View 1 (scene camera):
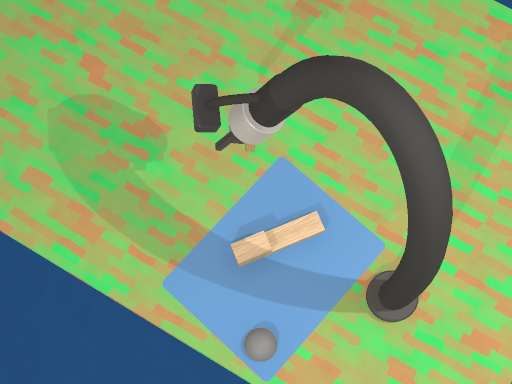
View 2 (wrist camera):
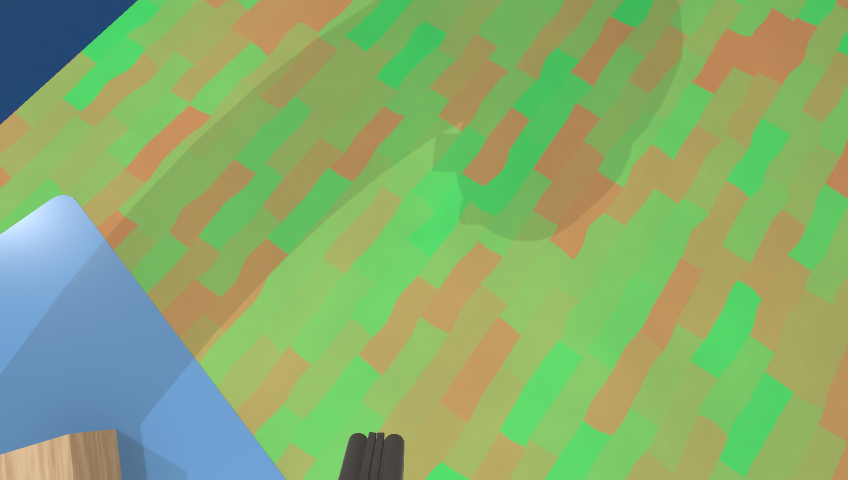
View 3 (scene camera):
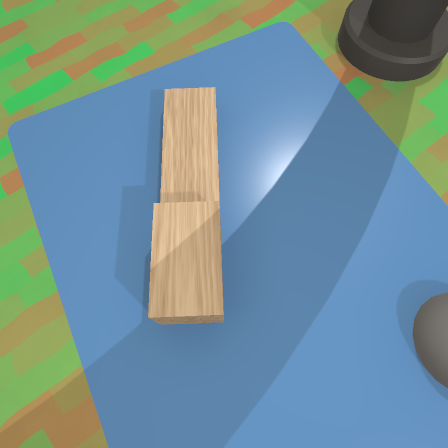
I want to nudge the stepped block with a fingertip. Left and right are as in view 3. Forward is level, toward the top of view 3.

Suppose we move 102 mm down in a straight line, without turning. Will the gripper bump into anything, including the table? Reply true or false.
false
